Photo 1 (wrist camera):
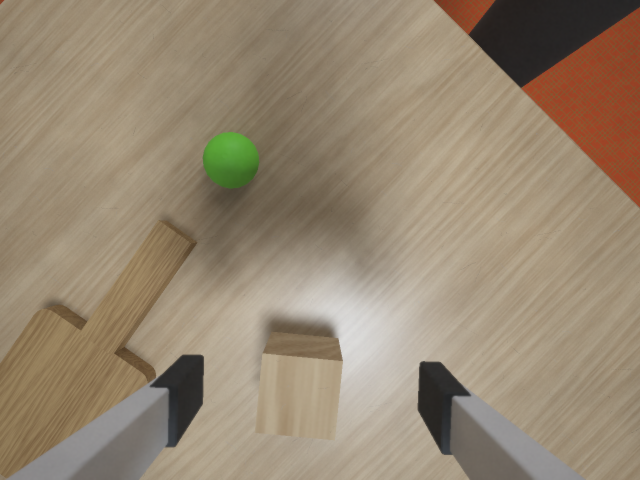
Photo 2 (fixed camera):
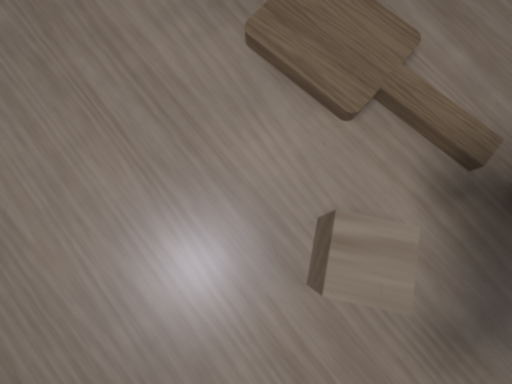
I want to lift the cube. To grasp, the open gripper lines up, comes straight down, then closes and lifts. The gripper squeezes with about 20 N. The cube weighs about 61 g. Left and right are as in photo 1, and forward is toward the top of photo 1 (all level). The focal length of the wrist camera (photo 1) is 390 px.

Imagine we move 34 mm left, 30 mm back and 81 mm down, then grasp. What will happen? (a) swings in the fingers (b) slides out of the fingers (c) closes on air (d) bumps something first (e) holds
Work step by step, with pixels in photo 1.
Open fingertips: (187, 377) and (330, 381)
Their height above the table: 26 mm
Way in: a finger hits the cube at (337, 413).
Answer: d

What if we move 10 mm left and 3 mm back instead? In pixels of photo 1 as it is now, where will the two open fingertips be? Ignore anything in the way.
(179, 388) and (393, 394)

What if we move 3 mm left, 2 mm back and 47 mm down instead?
(223, 350) and (389, 355)

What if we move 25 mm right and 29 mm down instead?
(272, 357) and (453, 362)

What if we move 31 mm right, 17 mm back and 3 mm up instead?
(276, 423) and (493, 429)
